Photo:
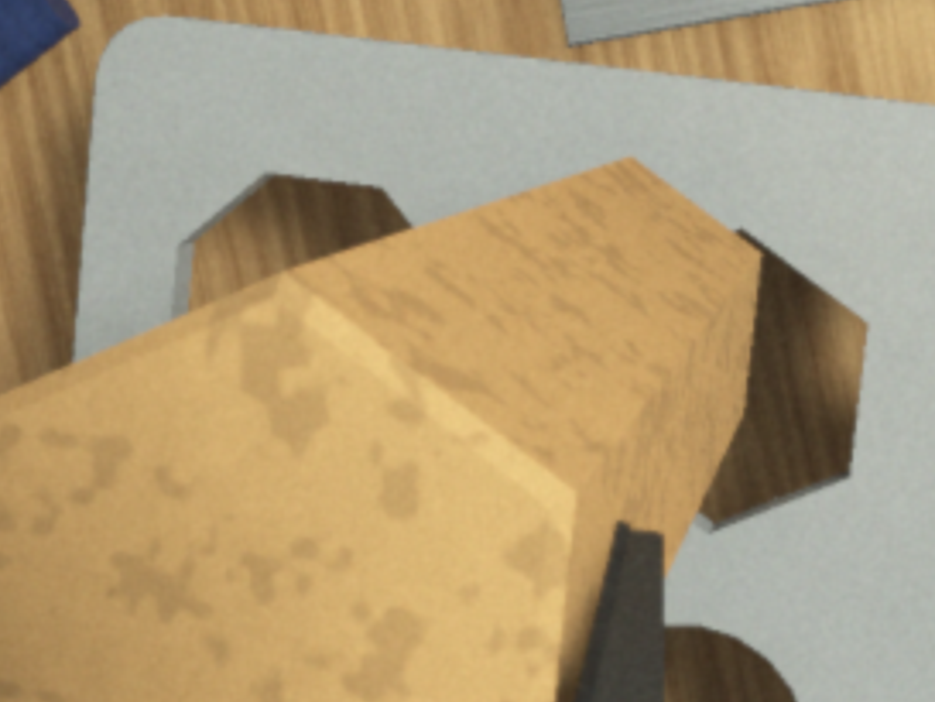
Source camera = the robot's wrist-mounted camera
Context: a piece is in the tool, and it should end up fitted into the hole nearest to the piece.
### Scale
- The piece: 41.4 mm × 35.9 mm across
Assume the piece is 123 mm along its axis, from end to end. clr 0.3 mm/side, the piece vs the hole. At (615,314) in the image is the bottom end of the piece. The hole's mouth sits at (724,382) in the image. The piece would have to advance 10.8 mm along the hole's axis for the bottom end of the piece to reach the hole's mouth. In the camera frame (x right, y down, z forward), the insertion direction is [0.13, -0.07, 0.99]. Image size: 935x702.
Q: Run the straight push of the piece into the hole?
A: Not yet. Tilt the piece's tail end 3° to the left, pivoting on its tip. Move the piece 12.5 mm to the right and 10.6 mm toward the bottom of the picture. Then slide it straight in.
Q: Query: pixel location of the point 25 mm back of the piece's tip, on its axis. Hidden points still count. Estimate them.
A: (577,347)
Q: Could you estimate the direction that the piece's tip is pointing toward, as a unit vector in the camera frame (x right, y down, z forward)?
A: [0.08, -0.06, 0.99]
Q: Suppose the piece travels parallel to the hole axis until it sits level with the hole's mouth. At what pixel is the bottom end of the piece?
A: (632,302)
